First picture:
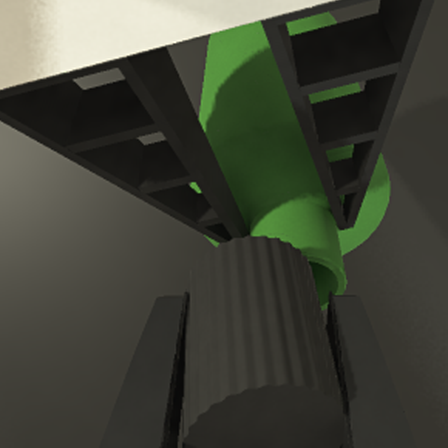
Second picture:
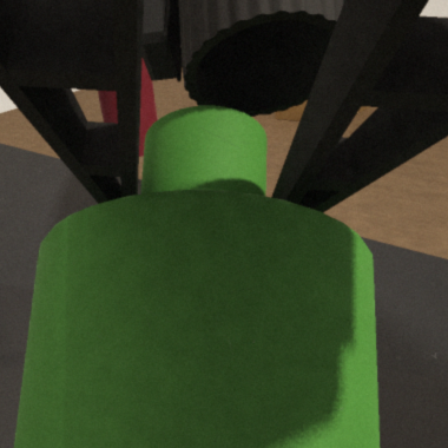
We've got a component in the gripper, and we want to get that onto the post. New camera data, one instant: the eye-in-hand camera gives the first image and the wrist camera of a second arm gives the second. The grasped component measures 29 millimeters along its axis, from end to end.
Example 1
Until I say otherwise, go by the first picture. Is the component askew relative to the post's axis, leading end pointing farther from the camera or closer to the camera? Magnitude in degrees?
Farther, 5°

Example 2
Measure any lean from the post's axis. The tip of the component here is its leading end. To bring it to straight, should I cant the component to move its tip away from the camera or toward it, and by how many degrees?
Tip toward the camera, 5°

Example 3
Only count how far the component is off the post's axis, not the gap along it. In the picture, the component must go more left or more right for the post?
More right

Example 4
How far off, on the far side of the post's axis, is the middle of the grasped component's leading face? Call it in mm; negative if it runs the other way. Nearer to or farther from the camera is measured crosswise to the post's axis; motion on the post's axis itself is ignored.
-10.2

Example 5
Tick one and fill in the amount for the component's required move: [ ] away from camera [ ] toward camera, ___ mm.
Away from camera, 10.2 mm

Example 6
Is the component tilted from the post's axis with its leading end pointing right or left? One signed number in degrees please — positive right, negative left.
-5

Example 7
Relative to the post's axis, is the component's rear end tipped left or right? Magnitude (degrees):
Right, 5°
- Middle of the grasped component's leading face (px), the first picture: [250, 283]
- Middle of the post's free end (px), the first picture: [298, 287]
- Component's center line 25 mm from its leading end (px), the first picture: [264, 415]
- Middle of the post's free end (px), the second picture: [204, 142]
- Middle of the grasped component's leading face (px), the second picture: [264, 71]
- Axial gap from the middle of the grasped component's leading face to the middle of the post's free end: 5.6 mm
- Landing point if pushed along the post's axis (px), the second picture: [264, 101]
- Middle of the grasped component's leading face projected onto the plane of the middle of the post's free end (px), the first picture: [249, 259]
